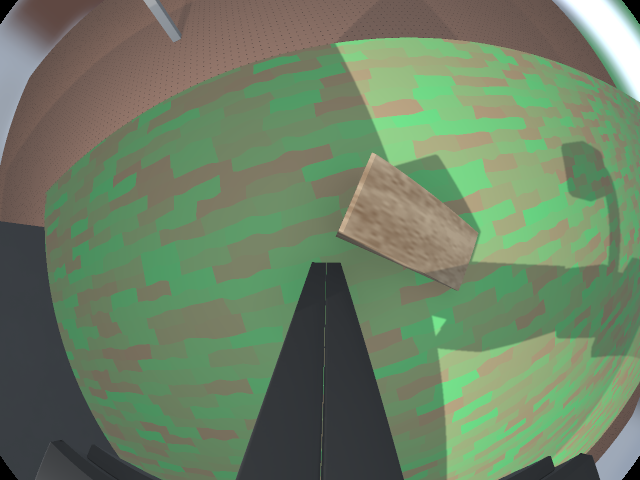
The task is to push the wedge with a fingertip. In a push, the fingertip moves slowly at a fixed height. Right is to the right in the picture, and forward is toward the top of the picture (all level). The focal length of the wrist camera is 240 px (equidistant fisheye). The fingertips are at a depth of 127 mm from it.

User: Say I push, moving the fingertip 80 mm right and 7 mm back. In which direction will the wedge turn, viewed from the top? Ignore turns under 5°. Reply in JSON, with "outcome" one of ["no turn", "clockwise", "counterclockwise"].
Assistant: {"outcome": "counterclockwise"}

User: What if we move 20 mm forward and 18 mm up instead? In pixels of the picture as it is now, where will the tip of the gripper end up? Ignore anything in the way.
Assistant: (326, 231)
